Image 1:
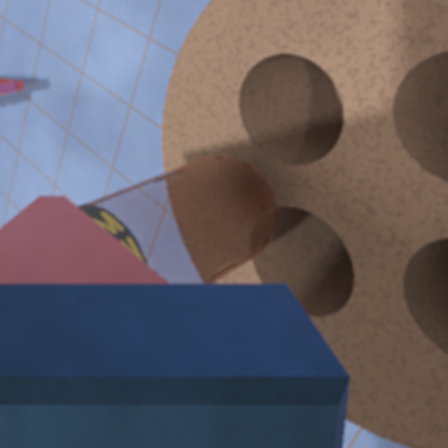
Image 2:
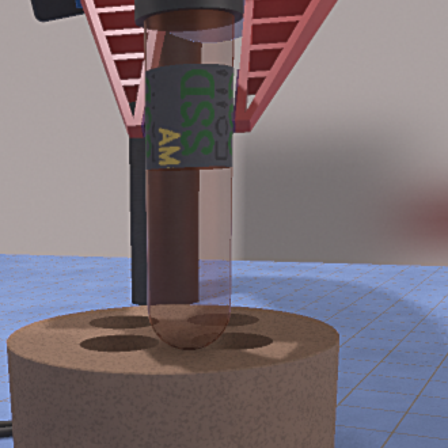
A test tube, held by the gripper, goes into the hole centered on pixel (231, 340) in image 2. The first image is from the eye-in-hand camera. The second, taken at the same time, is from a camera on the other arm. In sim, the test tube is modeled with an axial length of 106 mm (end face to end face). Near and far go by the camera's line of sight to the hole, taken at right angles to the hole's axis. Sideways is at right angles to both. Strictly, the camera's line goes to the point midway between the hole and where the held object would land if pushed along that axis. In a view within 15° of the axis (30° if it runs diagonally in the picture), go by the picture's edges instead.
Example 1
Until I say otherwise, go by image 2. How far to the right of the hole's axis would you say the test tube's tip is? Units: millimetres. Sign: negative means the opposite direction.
-12.9

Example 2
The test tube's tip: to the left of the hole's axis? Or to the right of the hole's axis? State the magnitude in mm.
12.9 mm left

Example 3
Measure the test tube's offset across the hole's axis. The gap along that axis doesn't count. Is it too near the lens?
Yes

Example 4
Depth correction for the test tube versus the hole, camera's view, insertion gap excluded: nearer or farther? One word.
farther

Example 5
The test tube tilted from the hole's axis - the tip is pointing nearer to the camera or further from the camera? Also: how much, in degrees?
2° nearer

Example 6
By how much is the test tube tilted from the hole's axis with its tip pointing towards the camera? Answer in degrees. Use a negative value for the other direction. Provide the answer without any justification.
2
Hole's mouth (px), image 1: (298,261)
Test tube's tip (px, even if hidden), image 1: (249,195)
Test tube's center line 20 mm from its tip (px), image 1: (201,219)
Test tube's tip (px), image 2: (189,349)
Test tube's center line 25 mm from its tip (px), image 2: (189,265)
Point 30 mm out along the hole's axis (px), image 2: (232,244)
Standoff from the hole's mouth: 0.3 mm
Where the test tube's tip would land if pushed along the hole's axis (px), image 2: (189,349)
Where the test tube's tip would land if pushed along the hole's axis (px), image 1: (250,195)

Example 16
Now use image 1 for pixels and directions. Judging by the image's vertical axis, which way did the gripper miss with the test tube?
Up

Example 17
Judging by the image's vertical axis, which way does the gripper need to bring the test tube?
Down

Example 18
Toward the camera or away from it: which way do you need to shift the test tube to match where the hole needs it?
Toward
